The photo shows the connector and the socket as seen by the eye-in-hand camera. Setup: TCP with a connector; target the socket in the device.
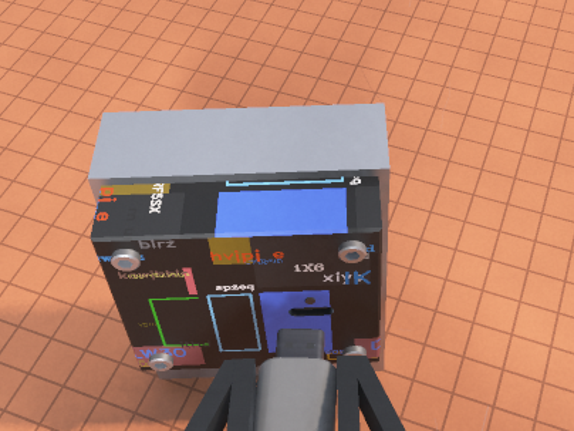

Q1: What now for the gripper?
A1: Tilt the connector's back end 4° right, pivoting on its leading end. Move the connector 1.8 mm right and 17.4 mm to the far side. Then slide it straight in.
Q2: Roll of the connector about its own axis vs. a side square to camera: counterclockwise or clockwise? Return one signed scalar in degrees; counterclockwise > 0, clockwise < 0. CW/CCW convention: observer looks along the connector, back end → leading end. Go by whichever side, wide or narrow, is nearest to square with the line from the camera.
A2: 4
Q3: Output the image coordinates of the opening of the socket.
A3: (311, 311)
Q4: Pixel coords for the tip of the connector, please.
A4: (301, 331)
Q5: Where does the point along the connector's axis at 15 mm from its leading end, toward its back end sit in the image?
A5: (294, 414)
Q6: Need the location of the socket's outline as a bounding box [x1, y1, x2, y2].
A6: [288, 306, 333, 316]
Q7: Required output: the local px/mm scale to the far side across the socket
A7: 2.6
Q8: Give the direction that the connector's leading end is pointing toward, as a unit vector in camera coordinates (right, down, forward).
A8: [0.03, -0.68, 0.73]
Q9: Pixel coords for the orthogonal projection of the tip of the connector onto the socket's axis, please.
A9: (311, 378)
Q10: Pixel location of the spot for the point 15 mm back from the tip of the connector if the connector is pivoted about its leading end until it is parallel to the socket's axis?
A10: (300, 415)
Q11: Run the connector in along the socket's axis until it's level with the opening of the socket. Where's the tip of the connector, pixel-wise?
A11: (301, 262)
